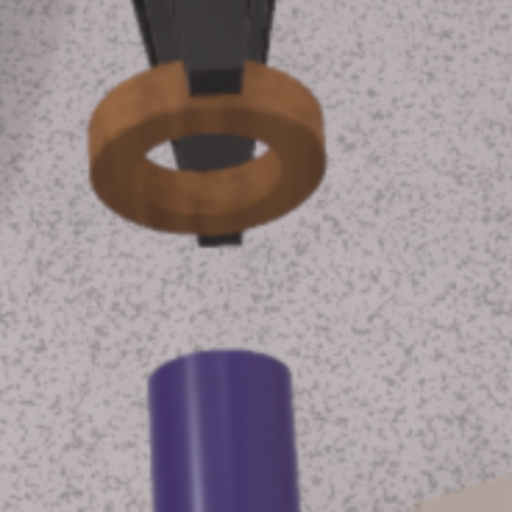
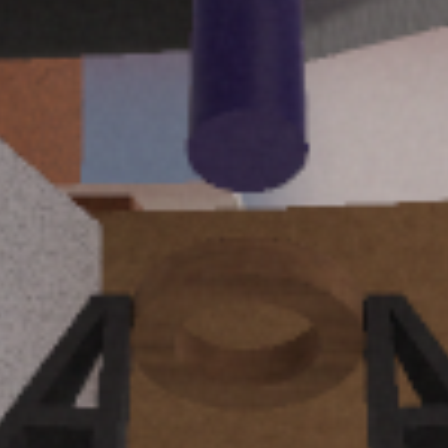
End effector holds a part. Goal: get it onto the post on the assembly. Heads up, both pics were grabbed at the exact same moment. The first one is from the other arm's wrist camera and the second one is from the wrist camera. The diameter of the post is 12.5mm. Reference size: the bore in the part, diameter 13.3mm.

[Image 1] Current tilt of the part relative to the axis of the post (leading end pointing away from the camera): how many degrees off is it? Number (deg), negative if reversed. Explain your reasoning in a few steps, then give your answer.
Leading end at (208, 175)
10 mm back along its center line: (202, 79)
If it were straight, that would be at (202, 79)
The difference has a component of 0.0 px further from the camera
At about 6.62 px/mm, that's 0.0 / 6.62 = 0.0 mm
Its back end leans asin(0.0 / 10) = 0° that way
Answer: 0
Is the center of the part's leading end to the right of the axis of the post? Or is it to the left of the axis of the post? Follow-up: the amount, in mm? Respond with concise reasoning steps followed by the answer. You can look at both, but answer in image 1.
Leading end at (208, 175), post at (219, 381)
Gap along the axis ≈ 20.3 mm
Pushed straight on, it lands at (219, 381)
Its miss has a component of 0.0 px to the right
Scale that way ≈ 11.59 px/mm
Offset = 0.0 / 11.59 = 0.0 mm
Answer: 0.0 mm
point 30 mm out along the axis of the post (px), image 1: (203, 82)
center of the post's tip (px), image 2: (247, 152)
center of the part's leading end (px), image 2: (247, 307)
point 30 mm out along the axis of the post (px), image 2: (247, 391)
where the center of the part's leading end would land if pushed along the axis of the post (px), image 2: (247, 152)
